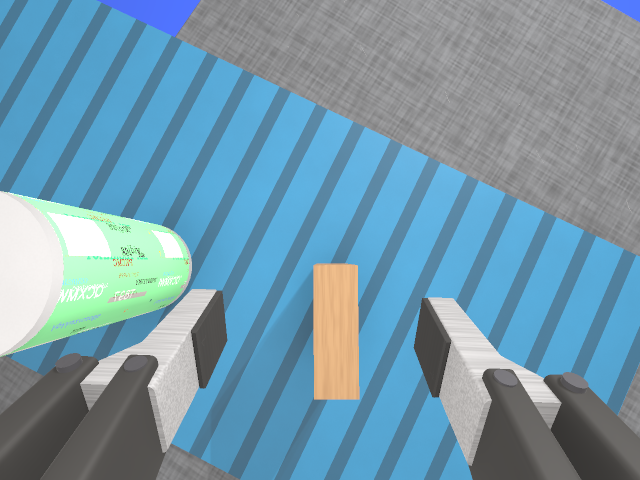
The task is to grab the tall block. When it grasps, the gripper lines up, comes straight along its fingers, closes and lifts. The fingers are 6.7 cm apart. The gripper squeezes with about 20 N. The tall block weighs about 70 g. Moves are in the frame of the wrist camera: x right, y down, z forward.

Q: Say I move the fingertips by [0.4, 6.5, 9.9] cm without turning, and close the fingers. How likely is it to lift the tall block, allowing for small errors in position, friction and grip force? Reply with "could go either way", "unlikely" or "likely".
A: could go either way

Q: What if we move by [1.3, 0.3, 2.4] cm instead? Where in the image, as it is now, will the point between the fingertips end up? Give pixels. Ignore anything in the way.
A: [351, 311]

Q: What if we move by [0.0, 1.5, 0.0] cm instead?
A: [321, 363]

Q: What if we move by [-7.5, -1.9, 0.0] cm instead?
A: [105, 264]

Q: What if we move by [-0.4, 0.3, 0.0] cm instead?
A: [309, 328]

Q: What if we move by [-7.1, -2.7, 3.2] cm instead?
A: [163, 240]

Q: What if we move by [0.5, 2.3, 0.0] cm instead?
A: [335, 386]

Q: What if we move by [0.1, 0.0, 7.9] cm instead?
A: [321, 285]
